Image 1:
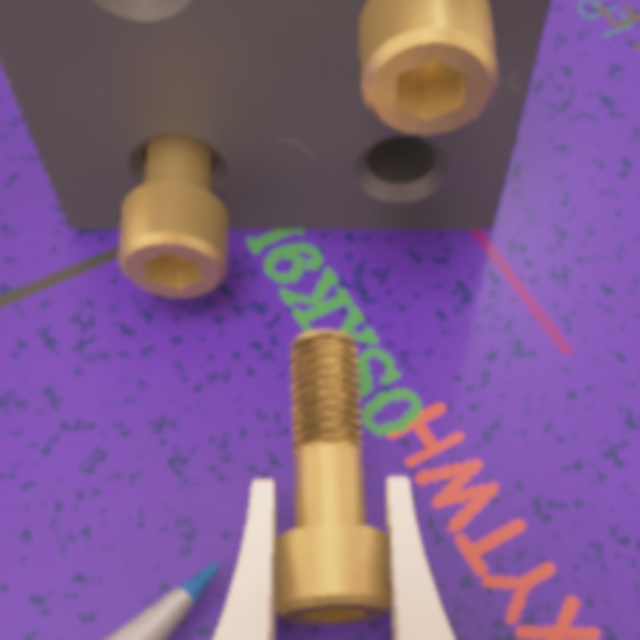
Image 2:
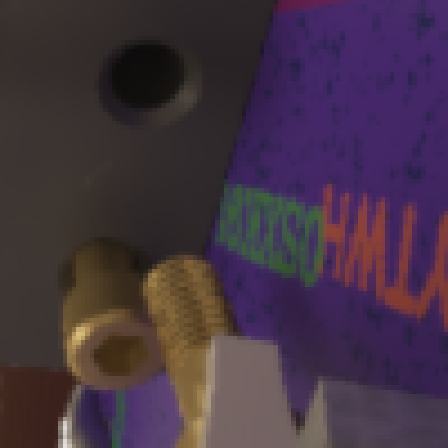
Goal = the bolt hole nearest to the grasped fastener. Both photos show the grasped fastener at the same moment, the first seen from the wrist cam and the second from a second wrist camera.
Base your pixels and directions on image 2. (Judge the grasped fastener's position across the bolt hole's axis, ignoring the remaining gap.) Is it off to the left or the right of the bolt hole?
left

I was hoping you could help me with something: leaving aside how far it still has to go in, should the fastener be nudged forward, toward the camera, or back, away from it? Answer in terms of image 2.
forward

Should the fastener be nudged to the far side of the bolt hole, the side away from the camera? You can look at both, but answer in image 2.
No
